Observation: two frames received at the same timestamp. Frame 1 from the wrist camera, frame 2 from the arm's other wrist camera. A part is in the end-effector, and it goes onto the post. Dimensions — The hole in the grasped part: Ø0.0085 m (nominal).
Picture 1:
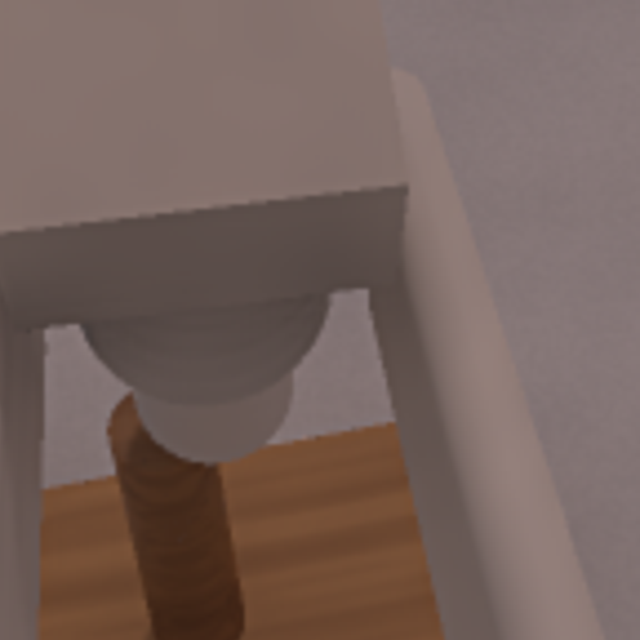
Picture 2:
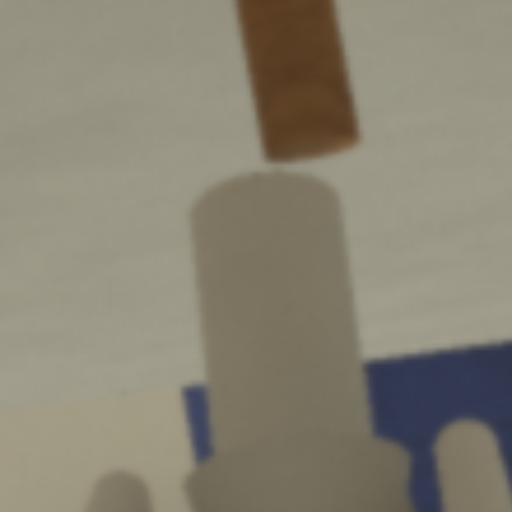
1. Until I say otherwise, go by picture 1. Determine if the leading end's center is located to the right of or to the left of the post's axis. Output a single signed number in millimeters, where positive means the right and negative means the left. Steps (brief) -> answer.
Leading end at [213, 384], post at [159, 425]
Gap along the axis ≈ 3.7 mm
Pushed straight on, it lands at [218, 413]
Its miss has a component of 60.8 px to the right
Scale that way ≈ 13.15 px/mm
Offset = 60.8 / 13.15 = 4.6 mm
Answer: 4.6

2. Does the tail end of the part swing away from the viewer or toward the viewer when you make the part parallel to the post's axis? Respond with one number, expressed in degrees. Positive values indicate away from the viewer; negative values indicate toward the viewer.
19

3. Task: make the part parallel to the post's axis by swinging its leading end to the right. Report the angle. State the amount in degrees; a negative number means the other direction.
1

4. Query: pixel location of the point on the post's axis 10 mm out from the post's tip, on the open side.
[142, 345]

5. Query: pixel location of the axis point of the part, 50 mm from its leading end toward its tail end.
[186, 108]

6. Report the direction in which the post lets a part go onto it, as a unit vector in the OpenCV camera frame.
[0.06, 0.76, 0.65]

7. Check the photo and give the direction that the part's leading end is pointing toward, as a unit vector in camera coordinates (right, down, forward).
[-0.02, 0.51, 0.86]

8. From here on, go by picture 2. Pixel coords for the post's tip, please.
[312, 149]

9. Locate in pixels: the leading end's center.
[264, 206]

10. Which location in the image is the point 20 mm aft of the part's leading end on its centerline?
[292, 439]

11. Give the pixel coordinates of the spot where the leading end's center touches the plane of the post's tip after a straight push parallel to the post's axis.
[256, 161]

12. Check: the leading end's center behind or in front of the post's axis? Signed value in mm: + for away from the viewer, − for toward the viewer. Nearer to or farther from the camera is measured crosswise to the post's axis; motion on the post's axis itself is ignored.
0.4
